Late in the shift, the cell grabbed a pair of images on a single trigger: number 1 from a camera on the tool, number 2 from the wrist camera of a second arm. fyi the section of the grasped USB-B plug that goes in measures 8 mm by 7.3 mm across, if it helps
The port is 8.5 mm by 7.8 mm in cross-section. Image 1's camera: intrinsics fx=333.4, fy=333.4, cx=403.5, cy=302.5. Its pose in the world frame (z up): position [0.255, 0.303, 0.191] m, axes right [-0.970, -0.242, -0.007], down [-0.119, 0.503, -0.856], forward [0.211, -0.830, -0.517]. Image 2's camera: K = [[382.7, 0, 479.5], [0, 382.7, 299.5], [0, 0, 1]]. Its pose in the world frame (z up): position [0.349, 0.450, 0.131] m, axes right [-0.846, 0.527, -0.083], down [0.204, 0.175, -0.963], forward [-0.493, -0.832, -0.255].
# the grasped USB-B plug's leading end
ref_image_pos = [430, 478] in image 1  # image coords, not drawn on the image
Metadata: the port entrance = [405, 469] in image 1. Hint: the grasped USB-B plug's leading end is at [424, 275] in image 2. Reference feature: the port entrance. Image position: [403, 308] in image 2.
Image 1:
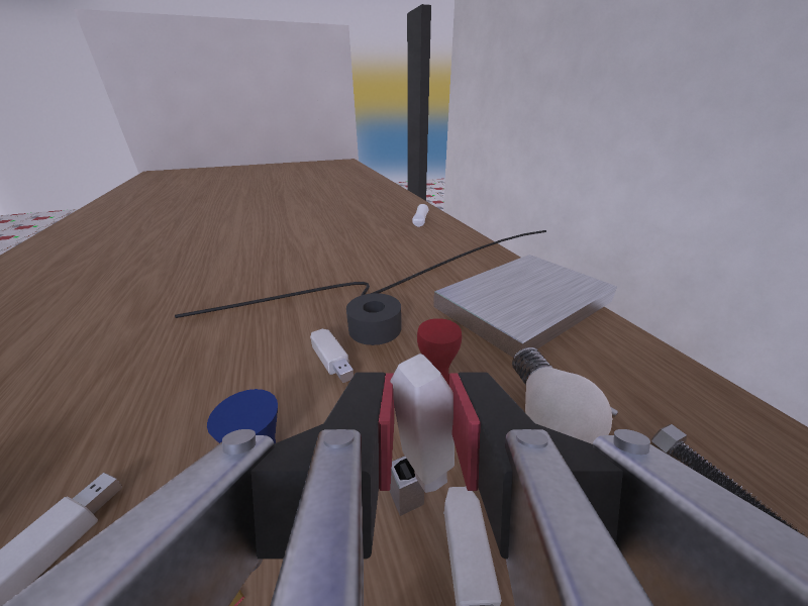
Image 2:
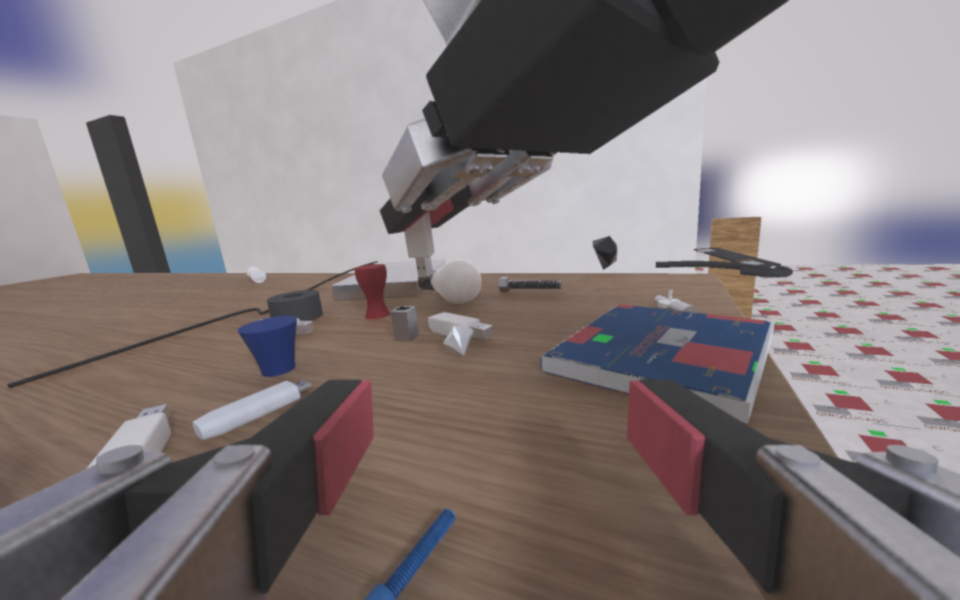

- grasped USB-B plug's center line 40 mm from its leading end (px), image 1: [421, 394]
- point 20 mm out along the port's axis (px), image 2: [398, 277]
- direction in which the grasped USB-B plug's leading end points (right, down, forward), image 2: [0.09, 0.93, 0.36]
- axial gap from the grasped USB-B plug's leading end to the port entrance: 21 mm
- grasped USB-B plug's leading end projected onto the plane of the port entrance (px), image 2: [429, 309]
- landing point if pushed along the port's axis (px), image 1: [428, 514]

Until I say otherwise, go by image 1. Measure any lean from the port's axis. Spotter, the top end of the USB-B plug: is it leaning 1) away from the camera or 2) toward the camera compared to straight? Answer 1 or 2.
2

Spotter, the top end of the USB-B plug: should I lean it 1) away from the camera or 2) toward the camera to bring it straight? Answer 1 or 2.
1

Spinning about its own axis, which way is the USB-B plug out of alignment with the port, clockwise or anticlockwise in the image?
It's out anticlockwise.

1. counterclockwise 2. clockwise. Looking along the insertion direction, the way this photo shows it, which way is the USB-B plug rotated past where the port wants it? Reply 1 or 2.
1

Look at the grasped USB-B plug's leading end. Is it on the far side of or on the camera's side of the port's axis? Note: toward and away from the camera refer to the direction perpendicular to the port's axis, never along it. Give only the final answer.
camera's side

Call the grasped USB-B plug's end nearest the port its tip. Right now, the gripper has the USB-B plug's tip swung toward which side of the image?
Right

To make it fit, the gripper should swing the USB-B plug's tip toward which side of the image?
Left
